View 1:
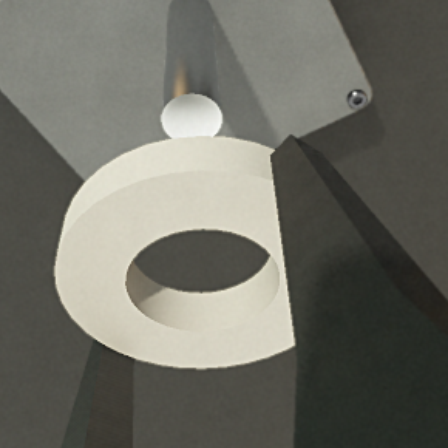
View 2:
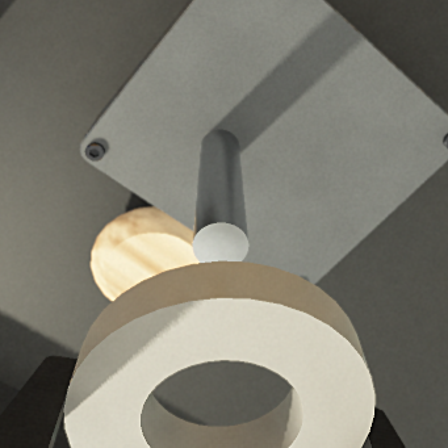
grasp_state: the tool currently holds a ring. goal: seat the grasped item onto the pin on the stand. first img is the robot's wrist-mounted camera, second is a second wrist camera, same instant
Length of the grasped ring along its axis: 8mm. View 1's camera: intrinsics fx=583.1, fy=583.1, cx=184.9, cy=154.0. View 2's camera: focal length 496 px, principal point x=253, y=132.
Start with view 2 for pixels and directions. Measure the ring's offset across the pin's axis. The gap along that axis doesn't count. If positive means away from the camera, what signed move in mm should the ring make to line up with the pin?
+1.4 mm
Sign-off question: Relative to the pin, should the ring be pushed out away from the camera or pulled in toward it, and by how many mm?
Out away from the camera, 1.4 mm
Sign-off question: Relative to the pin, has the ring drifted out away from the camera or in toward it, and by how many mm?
In toward the camera, 1.4 mm
